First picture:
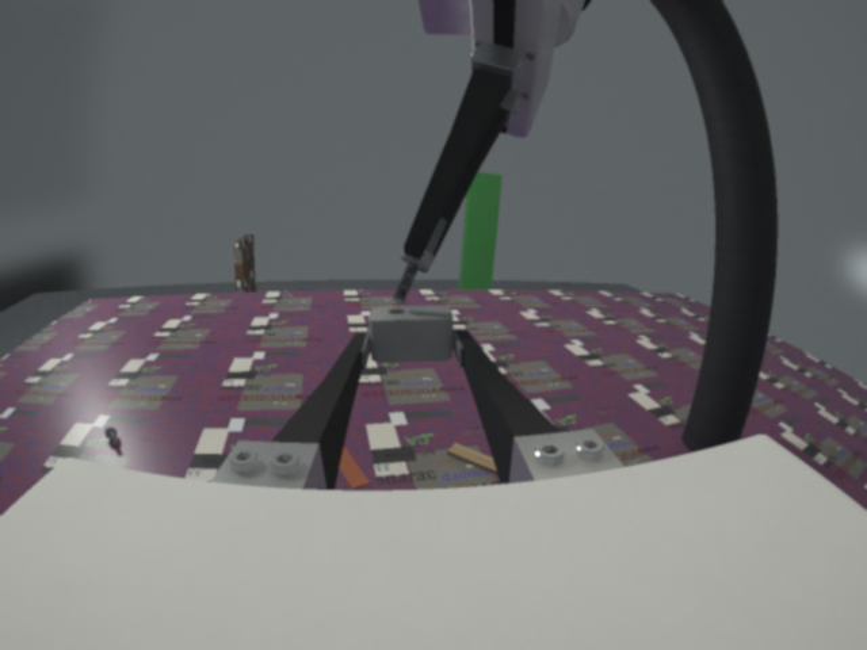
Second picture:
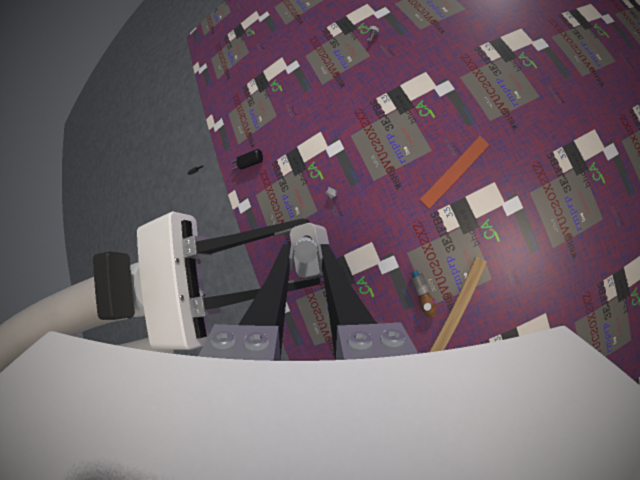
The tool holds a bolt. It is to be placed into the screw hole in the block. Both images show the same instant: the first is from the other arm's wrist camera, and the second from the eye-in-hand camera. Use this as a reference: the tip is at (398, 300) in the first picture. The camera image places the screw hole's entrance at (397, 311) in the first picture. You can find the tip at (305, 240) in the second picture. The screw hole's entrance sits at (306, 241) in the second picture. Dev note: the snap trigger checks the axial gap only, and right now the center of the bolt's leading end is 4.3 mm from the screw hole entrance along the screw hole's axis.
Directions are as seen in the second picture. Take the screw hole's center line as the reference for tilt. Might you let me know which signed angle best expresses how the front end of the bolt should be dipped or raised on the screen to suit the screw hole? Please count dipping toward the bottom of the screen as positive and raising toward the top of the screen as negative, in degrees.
+15°
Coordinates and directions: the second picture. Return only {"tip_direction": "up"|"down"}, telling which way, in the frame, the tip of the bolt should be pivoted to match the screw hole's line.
{"tip_direction": "down"}
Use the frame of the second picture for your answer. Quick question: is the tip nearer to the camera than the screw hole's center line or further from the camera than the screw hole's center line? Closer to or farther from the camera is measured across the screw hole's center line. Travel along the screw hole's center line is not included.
Nearer
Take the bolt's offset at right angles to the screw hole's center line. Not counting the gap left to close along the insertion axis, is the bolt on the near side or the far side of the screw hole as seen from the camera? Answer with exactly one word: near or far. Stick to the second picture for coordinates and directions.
near
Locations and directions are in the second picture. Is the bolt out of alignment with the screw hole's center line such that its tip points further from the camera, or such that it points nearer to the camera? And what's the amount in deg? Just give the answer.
Further, 30°
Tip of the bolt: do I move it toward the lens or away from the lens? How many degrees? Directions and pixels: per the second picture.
Toward the lens, 30°
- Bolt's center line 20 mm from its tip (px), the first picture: (415, 260)
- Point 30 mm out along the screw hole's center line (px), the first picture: (395, 244)
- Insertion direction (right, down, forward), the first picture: [0.01, 0.95, 0.33]
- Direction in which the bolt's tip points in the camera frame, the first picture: [-0.38, 0.92, -0.10]
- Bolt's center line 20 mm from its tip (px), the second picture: (305, 249)
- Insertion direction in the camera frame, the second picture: [0.43, 0.07, 0.90]
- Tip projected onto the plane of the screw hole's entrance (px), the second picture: (308, 241)
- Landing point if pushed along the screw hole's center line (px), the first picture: (398, 310)
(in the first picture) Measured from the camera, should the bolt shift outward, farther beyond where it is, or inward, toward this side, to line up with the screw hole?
Inward
